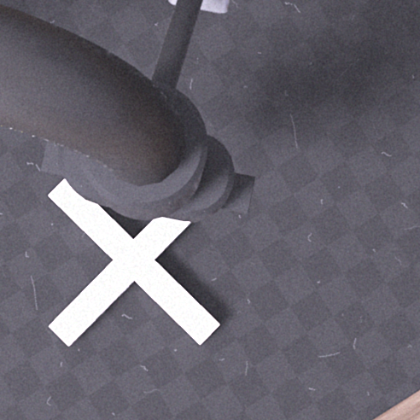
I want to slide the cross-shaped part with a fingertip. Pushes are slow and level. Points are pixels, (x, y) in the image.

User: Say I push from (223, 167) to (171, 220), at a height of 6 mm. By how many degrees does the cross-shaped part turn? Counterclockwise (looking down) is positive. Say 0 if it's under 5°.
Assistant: 0
